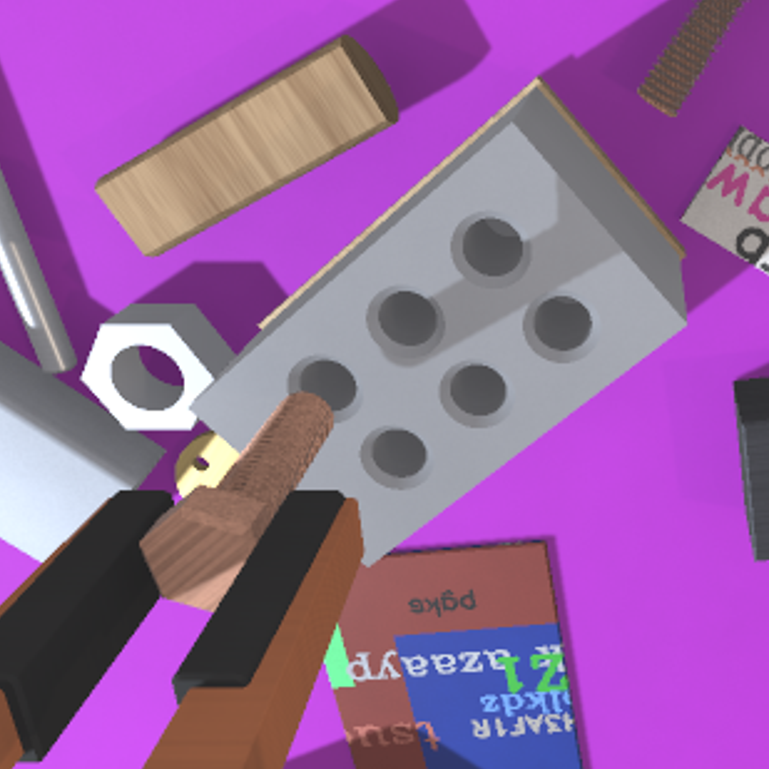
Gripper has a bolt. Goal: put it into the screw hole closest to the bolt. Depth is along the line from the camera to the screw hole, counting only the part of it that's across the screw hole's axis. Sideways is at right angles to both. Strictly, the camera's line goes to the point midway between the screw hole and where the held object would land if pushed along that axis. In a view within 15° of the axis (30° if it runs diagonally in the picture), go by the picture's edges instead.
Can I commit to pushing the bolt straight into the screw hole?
Yes. It's lined up and straight, so guide it straight in.
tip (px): (306, 415)
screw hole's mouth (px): (325, 389)
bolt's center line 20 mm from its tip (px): (267, 472)
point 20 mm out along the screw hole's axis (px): (290, 440)
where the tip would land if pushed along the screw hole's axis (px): (325, 388)
